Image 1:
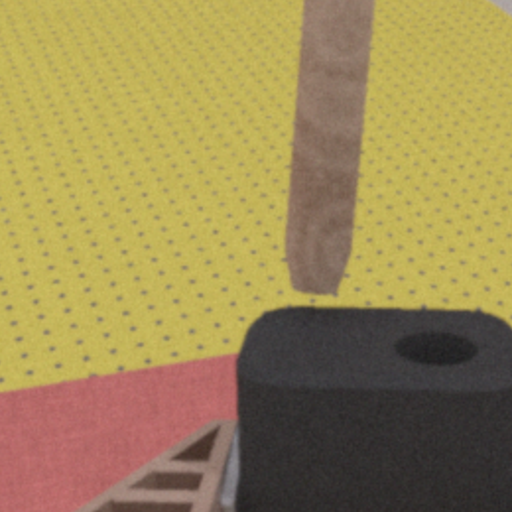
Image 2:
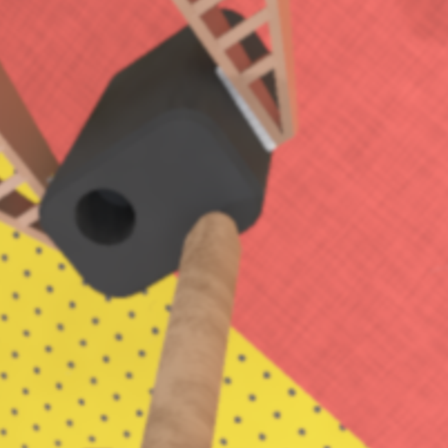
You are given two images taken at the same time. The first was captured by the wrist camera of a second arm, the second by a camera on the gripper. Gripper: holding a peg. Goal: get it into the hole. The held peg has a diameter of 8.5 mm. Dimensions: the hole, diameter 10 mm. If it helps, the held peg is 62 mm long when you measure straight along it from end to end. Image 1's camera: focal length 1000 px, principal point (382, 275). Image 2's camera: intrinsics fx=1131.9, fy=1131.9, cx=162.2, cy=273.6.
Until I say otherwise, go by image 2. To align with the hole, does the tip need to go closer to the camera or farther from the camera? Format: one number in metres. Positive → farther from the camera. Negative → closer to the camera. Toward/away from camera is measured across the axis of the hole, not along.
0.0063
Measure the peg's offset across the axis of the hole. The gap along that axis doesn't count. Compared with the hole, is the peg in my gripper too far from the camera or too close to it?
It's too close to the camera.
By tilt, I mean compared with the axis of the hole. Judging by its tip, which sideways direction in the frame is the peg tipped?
Left
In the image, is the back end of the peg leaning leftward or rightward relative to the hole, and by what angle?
Rightward, 3°
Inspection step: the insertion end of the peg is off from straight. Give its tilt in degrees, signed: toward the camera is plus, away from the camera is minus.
7°
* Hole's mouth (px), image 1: (436, 348)
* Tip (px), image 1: (314, 289)
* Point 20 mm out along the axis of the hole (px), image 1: (443, 183)
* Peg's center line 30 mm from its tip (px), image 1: (335, 47)
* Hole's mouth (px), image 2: (105, 217)
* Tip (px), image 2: (216, 228)
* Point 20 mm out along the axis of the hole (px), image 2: (78, 277)
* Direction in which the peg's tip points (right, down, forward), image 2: [0.14, -0.59, 0.80]
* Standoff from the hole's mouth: 0.0035 m
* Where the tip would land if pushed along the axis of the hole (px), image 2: (219, 219)
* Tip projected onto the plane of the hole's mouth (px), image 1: (314, 314)
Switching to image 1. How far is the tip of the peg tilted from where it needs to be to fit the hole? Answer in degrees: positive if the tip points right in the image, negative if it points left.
-4°
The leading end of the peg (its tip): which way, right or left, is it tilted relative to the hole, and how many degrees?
Left, 4°
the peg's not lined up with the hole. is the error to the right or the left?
to the left
